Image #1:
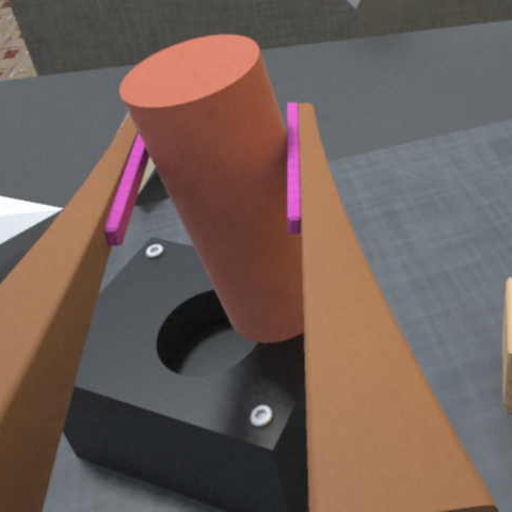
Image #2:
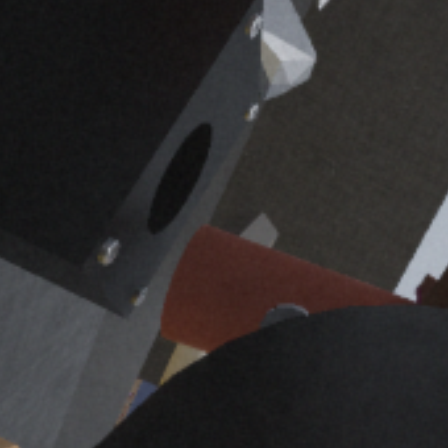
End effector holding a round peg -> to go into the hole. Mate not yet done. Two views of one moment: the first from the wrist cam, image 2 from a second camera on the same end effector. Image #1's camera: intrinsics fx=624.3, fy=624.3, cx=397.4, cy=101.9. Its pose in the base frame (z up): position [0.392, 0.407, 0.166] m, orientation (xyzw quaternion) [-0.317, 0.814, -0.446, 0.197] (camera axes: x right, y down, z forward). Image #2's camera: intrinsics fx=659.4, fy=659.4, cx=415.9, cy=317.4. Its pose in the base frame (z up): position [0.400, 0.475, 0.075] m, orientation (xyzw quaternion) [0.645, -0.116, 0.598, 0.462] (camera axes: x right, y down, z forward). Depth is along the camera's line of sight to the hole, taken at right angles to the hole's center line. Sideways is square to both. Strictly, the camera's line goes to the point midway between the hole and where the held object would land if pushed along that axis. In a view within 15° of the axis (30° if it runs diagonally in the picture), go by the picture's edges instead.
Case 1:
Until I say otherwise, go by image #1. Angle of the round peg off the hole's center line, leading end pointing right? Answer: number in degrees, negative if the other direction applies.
7.3

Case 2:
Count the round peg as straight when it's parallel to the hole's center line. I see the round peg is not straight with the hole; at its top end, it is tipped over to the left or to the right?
It is tipped to the left.

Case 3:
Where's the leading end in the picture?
[282, 295]

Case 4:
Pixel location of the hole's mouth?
[211, 329]

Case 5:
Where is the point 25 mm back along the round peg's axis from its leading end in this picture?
[252, 220]

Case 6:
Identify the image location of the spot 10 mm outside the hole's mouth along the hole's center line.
[203, 302]

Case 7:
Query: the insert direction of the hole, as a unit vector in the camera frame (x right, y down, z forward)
[0.04, 0.85, 0.52]

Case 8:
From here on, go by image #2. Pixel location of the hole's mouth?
[181, 179]

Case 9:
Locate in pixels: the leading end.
[186, 281]

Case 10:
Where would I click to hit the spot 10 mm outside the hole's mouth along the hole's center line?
[224, 201]

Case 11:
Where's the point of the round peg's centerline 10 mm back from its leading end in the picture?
[231, 297]

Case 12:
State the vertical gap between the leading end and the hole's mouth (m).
0.010

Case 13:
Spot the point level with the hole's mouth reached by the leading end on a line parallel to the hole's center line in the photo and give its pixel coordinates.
[142, 258]

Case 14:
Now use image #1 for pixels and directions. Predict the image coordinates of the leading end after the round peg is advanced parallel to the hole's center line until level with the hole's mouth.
[287, 323]
